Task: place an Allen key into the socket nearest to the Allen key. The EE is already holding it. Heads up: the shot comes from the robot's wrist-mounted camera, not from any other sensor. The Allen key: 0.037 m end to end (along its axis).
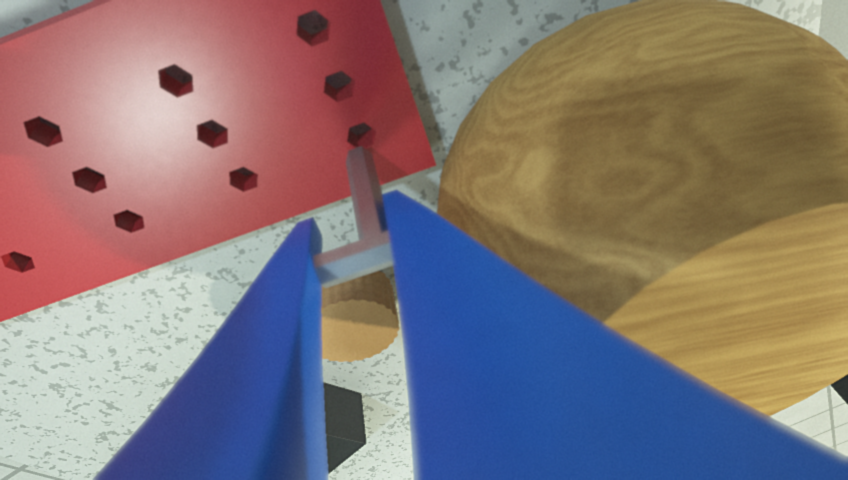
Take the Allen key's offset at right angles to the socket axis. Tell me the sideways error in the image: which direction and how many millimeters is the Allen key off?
Left, 1.5 mm
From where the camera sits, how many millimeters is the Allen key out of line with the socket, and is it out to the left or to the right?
1.5 mm, to the left
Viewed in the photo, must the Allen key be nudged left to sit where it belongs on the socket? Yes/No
No
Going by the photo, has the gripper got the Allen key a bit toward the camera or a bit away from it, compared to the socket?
A bit away from the camera, 3.7 mm.
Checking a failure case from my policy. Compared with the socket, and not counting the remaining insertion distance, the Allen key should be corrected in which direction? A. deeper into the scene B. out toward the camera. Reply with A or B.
B
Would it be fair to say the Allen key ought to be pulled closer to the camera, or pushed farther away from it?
pulled
